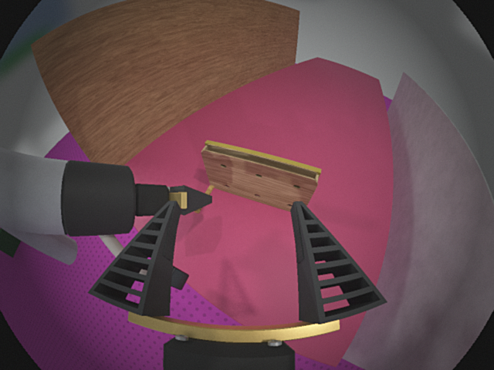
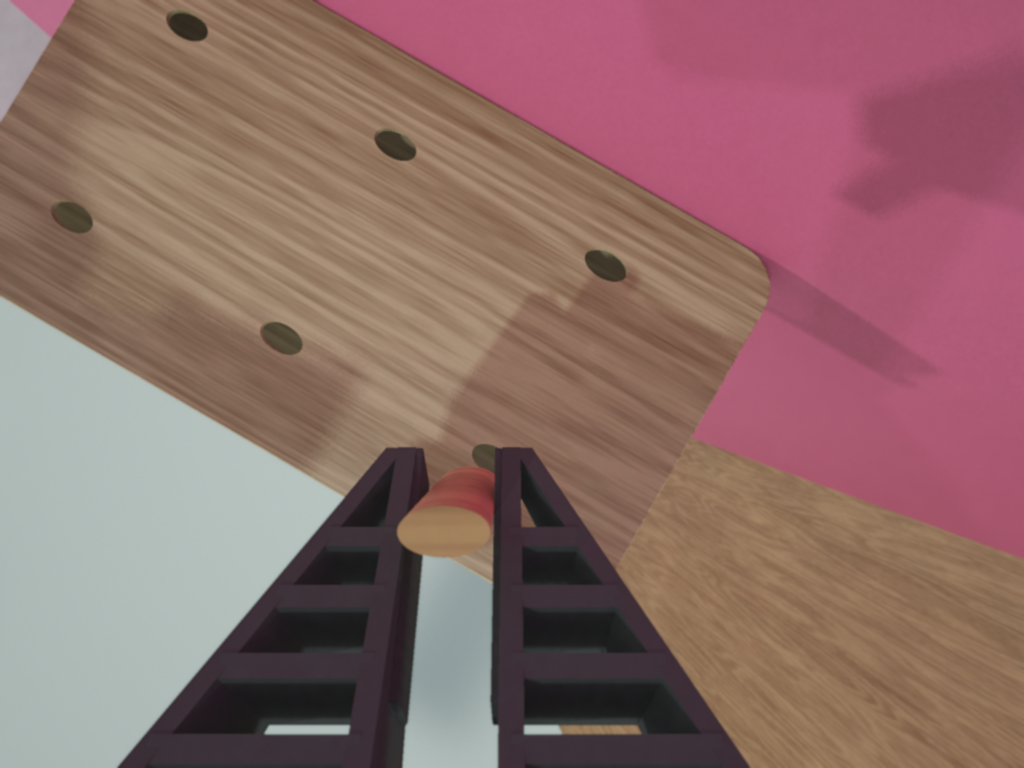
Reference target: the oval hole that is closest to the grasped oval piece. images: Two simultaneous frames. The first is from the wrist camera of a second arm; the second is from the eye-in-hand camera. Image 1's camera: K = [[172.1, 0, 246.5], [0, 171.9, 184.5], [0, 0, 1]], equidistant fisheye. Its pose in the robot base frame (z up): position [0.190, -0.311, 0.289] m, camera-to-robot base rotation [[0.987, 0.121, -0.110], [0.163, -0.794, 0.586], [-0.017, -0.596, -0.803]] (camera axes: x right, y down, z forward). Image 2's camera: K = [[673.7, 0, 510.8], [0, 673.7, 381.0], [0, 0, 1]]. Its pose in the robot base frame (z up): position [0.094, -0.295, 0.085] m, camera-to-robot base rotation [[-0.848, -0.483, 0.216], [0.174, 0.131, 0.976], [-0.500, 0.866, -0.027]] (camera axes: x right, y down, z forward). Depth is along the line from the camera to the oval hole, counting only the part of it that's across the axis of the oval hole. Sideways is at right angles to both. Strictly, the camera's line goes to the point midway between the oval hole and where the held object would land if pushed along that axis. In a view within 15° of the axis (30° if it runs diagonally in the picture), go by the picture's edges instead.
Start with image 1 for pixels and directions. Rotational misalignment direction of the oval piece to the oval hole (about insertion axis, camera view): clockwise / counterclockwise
counterclockwise

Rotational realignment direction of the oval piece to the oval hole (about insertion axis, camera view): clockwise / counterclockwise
clockwise

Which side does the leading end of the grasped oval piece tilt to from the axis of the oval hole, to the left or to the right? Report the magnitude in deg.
0.0°

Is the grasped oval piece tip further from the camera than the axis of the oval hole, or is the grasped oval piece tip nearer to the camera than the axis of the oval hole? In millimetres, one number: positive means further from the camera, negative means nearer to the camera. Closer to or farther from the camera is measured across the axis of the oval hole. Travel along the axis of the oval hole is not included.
-2.5

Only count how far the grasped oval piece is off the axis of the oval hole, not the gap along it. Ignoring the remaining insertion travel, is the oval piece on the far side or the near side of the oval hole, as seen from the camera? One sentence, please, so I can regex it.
It is on the near side.

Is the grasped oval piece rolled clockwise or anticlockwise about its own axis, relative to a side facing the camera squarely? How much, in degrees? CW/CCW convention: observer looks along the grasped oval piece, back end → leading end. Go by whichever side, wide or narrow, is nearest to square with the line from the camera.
Hard to tell from this view: probably between 59.0° clockwise and 4.0° anticlockwise. I'd look again from closer, or from another side.
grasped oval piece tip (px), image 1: [211, 186]
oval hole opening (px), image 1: [223, 166]
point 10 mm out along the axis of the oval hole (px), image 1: [220, 170]
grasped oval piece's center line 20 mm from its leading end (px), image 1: [204, 198]
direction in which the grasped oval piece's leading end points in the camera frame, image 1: [0.36, -0.75, 0.55]
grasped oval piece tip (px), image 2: [469, 482]
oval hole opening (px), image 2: [493, 460]
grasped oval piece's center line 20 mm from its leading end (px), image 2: [460, 499]
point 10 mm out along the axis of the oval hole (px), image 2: [492, 464]
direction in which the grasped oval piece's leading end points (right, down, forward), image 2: [0.00, 0.03, 1.00]
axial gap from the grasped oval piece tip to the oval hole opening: 41.6 mm
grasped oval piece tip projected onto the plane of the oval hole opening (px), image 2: [480, 461]
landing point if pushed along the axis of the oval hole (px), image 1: [224, 165]

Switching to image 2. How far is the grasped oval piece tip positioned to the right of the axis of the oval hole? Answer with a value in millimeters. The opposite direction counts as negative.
-2.9

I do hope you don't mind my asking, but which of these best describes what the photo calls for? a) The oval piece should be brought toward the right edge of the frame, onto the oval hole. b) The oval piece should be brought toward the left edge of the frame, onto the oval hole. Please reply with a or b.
a
